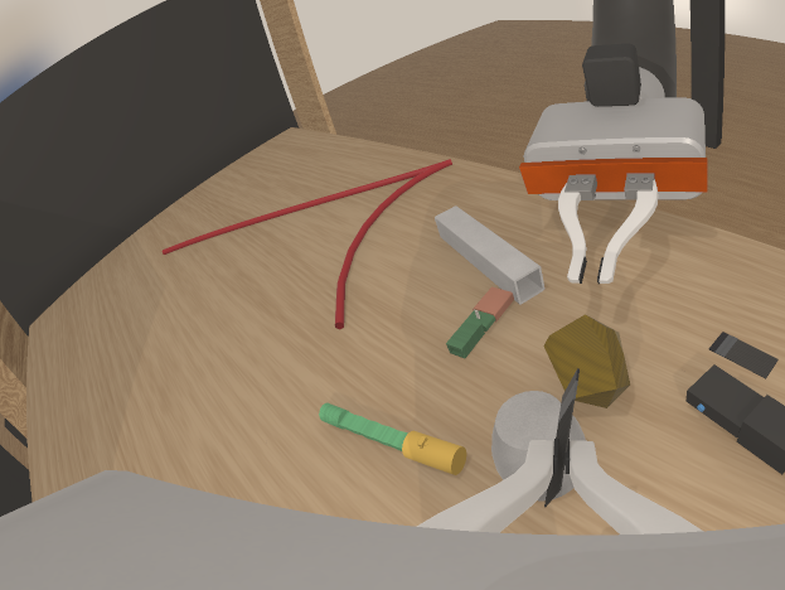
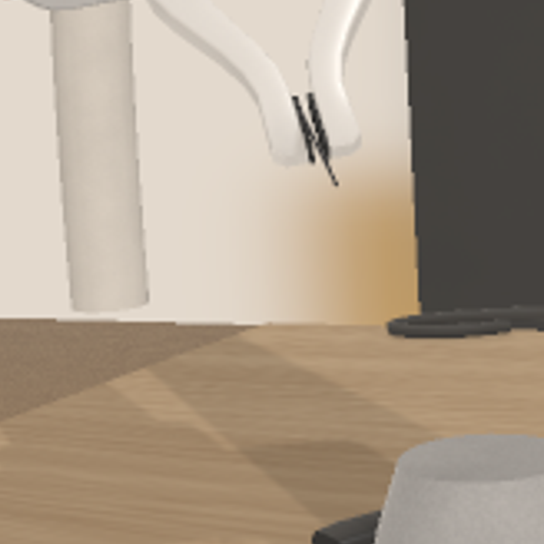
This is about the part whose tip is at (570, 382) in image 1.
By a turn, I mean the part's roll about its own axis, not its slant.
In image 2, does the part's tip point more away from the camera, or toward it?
Toward
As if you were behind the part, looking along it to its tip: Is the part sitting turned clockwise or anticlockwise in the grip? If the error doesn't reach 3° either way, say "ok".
Clockwise
